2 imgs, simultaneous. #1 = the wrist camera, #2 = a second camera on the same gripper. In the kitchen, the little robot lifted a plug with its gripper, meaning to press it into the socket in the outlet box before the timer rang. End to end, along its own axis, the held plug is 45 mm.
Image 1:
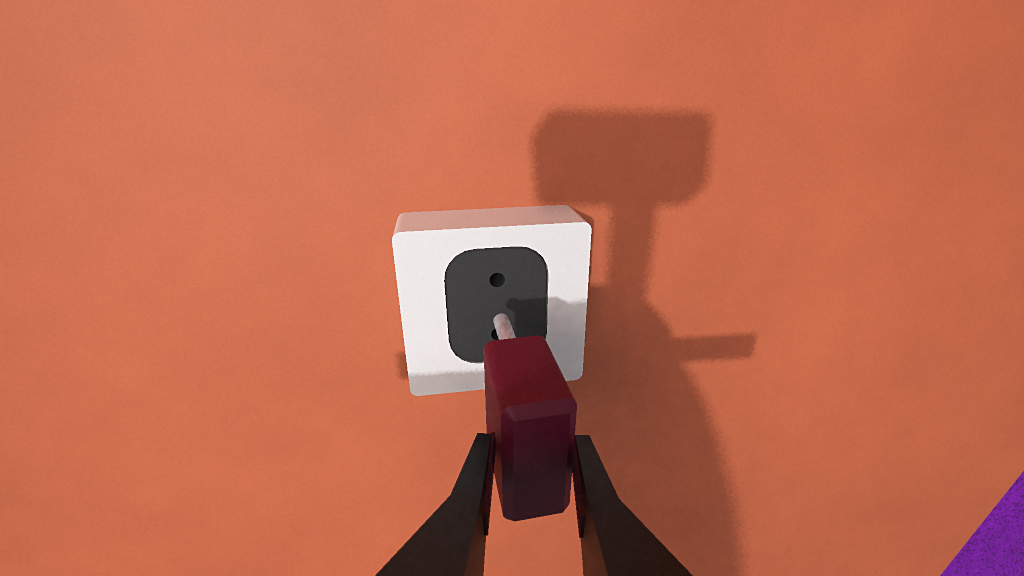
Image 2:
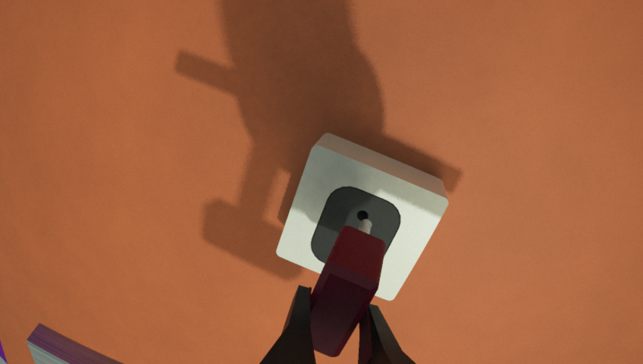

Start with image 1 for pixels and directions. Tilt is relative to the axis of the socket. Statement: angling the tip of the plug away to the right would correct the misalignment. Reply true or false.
true
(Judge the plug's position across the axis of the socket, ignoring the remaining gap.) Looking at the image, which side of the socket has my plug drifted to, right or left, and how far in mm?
Left, 2 mm
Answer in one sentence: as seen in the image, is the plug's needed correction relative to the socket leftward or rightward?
Its needed correction is rightward.
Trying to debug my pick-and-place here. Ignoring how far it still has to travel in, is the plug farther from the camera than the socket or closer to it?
Farther
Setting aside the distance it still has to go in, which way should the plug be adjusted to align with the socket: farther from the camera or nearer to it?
Nearer
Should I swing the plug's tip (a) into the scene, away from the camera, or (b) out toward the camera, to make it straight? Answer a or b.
a
